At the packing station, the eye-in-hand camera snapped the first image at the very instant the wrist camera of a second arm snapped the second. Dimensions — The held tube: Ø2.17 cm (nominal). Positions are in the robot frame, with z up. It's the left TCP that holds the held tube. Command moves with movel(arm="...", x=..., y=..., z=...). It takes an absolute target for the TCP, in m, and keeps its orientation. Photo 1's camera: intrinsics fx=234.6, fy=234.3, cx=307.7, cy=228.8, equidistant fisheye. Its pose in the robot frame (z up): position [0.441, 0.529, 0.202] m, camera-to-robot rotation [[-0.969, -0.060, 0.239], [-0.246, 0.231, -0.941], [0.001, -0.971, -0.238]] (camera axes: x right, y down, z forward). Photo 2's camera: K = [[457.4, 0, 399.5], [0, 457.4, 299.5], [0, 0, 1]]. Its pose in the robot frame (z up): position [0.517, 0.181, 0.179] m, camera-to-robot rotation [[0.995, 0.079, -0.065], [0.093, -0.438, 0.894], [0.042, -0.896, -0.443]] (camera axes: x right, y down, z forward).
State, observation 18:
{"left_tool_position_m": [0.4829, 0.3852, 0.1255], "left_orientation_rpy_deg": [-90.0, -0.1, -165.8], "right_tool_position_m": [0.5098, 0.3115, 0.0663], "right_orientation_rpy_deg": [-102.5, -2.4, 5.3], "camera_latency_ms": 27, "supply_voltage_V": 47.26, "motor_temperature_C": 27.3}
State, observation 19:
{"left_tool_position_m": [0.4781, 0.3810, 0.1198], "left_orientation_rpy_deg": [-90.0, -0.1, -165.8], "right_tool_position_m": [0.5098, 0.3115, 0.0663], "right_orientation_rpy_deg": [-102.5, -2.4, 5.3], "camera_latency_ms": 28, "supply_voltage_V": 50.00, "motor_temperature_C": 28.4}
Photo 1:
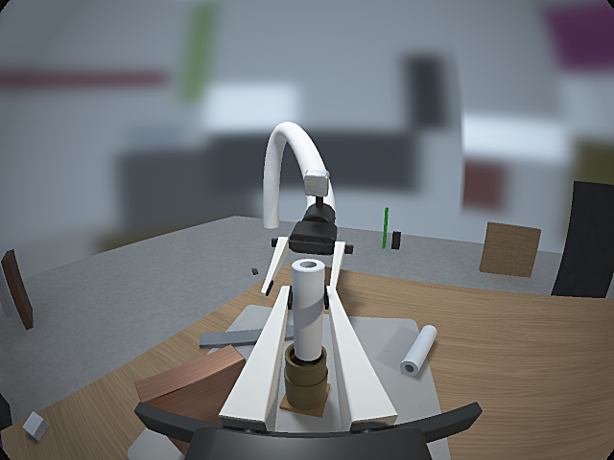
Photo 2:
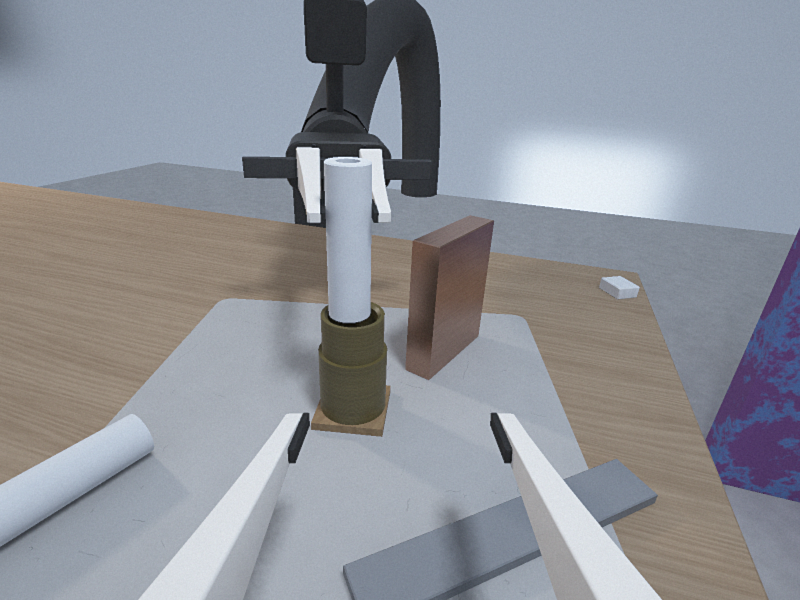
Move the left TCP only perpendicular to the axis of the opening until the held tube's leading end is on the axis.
movel(arm="left", x=0.4795, y=0.3825, z=0.1198)
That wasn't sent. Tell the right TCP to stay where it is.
movel(arm="right", x=0.5098, y=0.3115, z=0.0663)
